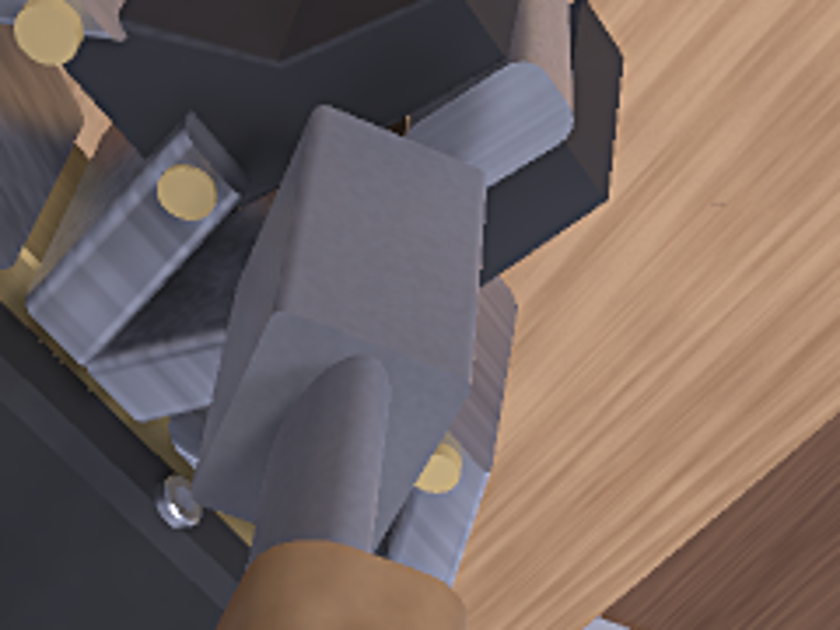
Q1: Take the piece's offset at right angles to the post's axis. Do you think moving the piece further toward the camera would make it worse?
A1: No

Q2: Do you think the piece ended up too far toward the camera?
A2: No

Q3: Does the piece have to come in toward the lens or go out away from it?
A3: in

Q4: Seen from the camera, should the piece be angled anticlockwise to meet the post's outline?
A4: No

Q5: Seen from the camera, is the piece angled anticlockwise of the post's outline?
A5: Yes

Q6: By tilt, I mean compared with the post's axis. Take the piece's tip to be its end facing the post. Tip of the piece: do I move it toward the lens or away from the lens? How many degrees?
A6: Away from the lens, 5°

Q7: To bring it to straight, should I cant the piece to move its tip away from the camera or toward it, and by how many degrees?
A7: Tip away from the camera, 5°

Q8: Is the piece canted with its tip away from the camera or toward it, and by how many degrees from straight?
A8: Tip toward the camera, 5°

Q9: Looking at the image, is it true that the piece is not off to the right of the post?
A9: Yes

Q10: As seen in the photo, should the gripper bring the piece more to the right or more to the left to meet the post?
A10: It should bring it more to the right.
